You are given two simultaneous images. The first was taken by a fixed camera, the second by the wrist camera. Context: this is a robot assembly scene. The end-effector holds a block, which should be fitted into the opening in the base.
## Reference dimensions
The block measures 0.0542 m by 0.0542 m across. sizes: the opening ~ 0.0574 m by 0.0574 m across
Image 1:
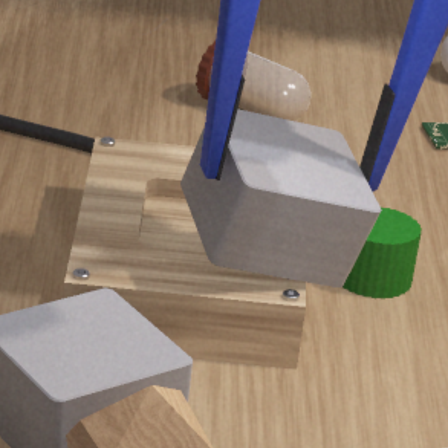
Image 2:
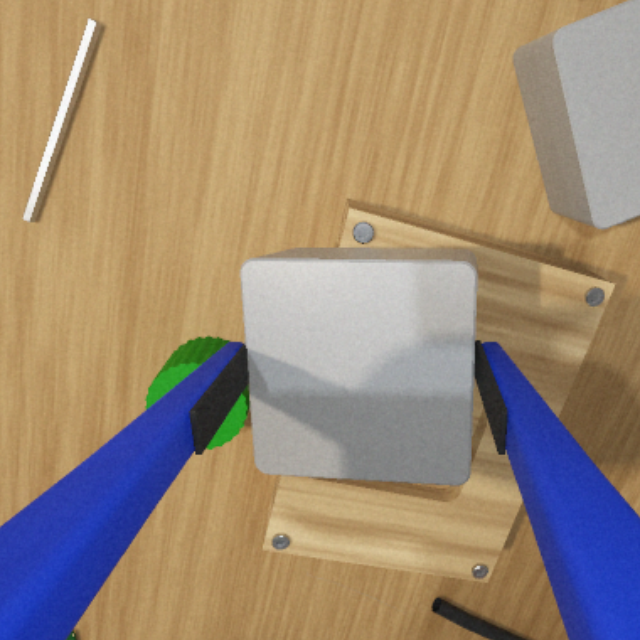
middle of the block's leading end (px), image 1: (259, 234)
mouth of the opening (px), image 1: (216, 217)
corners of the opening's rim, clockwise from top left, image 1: (147, 177), (290, 191), (290, 261), (136, 245)
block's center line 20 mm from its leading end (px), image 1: (280, 190)
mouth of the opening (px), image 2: (403, 419)
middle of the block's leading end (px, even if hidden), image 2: (381, 341)
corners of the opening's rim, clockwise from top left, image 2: (340, 318), (511, 360), (456, 503), (298, 476)
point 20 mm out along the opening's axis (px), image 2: (411, 450)
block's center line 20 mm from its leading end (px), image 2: (368, 359)
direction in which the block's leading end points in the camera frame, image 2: [0.12, -0.26, 0.96]
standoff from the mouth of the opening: 9.3 mm
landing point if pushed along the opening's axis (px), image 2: (378, 331)
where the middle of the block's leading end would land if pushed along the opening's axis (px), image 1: (257, 256)

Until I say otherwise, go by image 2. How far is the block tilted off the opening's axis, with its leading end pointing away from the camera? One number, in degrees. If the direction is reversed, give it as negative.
10

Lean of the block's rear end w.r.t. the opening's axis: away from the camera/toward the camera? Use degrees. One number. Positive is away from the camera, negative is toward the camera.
-10

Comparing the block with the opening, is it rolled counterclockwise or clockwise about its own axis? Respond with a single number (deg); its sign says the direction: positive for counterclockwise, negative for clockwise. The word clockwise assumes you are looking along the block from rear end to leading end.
17

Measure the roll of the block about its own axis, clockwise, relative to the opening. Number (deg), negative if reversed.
-17

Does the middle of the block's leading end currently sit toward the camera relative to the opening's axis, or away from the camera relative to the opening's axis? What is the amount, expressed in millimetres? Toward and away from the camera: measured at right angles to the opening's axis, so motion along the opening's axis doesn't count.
32.1 mm toward

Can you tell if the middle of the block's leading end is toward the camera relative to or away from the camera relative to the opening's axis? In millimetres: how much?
32.1 mm toward

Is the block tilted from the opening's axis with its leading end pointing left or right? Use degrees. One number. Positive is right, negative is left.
12

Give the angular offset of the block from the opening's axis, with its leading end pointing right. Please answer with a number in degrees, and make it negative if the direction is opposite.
12

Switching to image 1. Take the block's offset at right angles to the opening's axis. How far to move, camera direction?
27.2 mm away from the camera.
